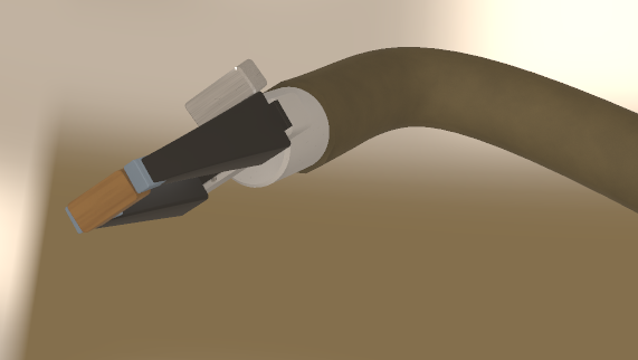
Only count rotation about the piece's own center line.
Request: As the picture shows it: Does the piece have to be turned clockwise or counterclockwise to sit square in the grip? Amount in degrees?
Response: 1 deg clockwise
